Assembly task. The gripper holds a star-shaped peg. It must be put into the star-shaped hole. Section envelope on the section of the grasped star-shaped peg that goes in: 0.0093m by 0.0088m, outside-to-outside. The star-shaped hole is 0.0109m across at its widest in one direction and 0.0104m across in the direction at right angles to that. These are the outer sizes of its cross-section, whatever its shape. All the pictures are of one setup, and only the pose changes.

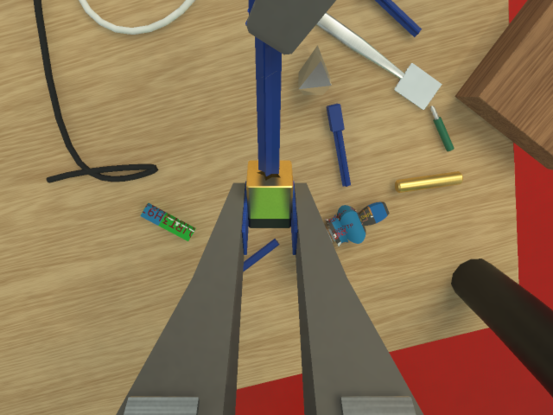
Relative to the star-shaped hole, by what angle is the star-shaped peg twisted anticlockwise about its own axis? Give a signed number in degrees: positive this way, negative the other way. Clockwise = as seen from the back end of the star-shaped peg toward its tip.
0
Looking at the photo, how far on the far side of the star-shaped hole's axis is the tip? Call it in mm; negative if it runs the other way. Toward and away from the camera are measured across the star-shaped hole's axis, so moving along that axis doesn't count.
0.0
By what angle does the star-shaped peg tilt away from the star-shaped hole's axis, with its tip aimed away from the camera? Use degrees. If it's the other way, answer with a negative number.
0
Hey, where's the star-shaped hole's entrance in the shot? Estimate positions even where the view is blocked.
(269, 172)
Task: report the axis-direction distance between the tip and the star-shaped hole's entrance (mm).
1.5 mm

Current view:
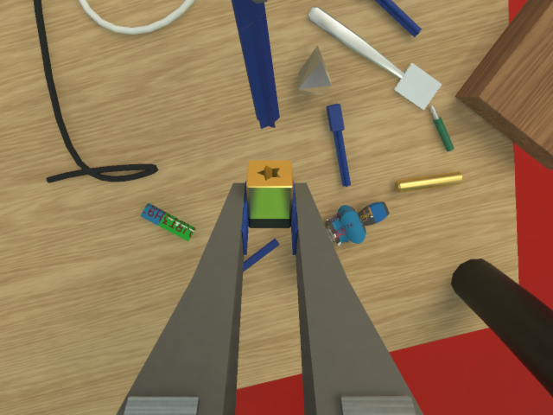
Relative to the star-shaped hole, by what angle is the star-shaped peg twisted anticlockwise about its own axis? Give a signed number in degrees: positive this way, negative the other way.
-20
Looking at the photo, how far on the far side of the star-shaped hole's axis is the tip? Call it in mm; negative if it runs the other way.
4.2
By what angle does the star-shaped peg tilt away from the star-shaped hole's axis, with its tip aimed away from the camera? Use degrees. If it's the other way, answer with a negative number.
17
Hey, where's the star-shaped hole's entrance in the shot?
(269, 172)
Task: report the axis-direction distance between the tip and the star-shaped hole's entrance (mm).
22.4 mm

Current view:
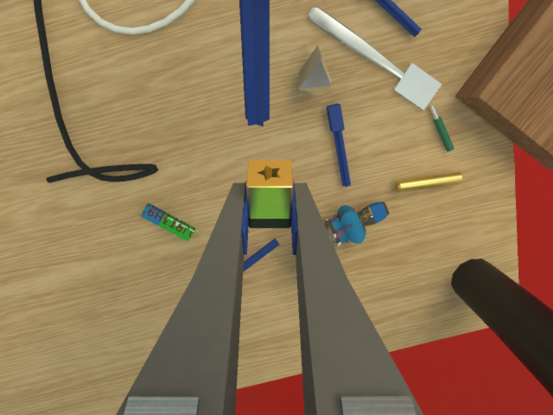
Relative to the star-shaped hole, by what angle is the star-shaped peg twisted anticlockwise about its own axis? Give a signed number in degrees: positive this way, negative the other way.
-24
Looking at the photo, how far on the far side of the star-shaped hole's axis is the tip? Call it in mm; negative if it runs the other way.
-2.2
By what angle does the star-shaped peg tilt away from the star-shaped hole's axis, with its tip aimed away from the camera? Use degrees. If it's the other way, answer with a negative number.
0
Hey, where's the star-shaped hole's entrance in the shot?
(269, 172)
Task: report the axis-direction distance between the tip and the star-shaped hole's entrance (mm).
26.2 mm

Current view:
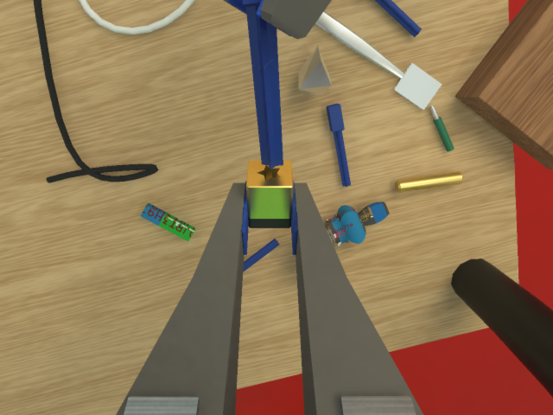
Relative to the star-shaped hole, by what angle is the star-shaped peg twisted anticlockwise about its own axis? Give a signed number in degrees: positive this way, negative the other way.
10
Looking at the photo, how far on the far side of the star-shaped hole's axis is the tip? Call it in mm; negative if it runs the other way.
0.6
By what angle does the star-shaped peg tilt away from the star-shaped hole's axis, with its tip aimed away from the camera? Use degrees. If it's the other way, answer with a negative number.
0
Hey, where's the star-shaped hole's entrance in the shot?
(269, 172)
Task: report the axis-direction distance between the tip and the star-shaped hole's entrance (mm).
4.9 mm

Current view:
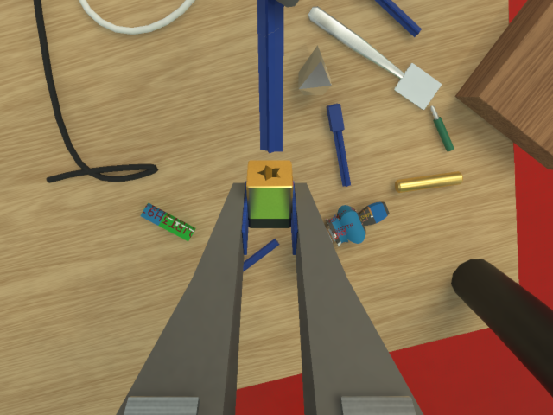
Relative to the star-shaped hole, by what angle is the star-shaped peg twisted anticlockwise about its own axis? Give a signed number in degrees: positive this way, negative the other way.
4
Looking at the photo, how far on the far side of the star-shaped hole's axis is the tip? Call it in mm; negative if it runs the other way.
-1.6
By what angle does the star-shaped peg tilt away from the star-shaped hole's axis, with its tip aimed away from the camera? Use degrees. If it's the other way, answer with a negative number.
-15
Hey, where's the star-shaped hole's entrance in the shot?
(269, 172)
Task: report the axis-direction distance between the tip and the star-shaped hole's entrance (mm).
13.0 mm

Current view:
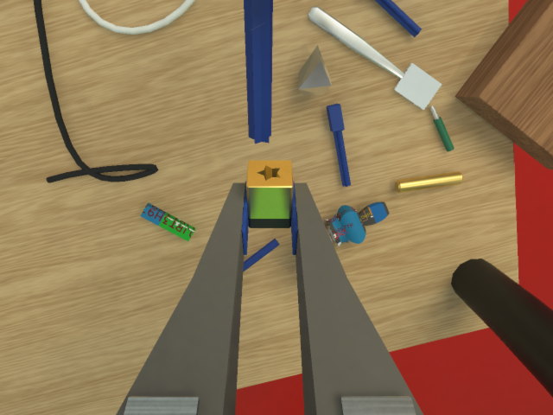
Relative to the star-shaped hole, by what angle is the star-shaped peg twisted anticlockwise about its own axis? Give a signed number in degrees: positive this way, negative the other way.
-9
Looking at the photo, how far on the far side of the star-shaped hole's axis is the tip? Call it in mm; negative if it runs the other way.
1.4
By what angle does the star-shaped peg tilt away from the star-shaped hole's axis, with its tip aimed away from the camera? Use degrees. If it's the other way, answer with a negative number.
0
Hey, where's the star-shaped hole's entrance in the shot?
(269, 172)
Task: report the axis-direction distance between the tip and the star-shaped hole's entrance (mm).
16.4 mm

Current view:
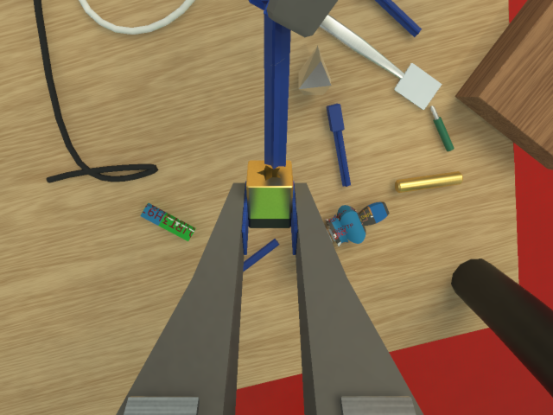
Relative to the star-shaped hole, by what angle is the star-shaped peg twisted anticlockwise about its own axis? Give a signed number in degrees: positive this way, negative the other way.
5
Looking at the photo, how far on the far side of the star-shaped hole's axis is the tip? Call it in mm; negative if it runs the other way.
2.2
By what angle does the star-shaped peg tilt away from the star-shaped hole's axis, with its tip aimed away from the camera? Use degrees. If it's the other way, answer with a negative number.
-6
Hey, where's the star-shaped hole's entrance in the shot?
(269, 172)
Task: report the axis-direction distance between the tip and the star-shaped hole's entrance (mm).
3.3 mm

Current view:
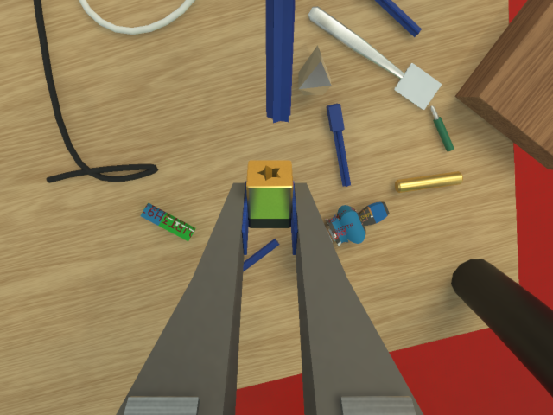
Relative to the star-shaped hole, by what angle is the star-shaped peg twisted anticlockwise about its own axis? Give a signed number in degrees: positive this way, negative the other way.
-10
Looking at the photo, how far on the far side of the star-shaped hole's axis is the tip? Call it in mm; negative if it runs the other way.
-1.9
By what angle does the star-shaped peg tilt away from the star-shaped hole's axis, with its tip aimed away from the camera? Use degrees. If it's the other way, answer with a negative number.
-2
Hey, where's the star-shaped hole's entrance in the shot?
(269, 172)
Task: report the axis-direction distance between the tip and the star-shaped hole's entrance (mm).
27.4 mm
